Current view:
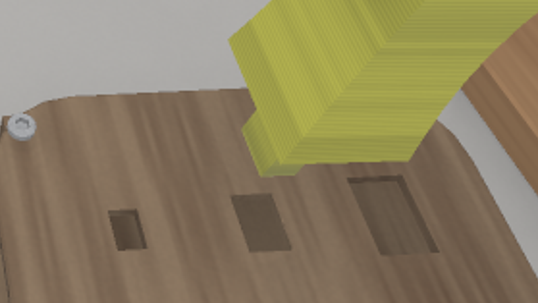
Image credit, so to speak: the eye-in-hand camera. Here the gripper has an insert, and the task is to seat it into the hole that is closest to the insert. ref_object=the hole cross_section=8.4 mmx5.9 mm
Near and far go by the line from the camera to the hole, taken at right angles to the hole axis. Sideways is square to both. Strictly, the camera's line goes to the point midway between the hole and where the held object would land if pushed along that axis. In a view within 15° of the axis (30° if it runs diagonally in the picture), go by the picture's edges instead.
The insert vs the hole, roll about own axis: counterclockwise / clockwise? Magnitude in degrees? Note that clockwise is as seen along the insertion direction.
2 degrees counterclockwise

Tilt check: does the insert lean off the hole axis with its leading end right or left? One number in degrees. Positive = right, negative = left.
-5

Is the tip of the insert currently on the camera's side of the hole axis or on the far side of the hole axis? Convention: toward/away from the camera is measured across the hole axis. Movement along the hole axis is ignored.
far side

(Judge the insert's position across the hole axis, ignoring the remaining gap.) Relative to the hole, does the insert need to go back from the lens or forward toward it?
Forward toward the lens, 5 mm.

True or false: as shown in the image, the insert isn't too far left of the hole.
False
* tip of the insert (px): (266,152)
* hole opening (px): (261,221)
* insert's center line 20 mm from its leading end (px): (342,66)
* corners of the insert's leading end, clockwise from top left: (240,129), (272,128), (293,176), (259,177)
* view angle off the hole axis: 35 degrees
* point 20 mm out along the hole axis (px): (316,144)

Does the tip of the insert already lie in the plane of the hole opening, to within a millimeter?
no
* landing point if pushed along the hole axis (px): (248,180)
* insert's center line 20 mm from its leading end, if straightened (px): (323,64)
